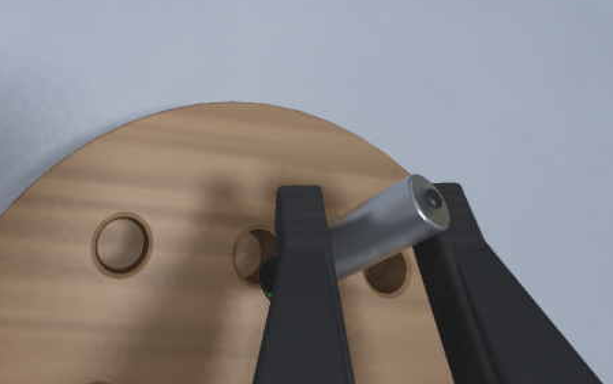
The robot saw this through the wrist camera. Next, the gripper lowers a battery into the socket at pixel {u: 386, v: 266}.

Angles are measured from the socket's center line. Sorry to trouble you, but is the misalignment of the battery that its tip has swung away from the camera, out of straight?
No

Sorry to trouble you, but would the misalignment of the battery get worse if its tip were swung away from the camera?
No

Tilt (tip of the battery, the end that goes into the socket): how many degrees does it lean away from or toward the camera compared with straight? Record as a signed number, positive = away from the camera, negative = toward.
-23°

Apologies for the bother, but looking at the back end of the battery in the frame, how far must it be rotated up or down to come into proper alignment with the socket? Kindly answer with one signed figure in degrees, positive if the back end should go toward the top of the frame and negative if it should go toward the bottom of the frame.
-24°

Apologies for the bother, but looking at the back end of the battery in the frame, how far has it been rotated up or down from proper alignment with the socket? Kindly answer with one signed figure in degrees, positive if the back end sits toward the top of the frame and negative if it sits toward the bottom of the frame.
+24°

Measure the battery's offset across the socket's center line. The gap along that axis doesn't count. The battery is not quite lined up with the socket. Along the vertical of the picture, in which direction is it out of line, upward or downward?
Downward

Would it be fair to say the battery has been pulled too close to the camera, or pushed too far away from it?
pulled
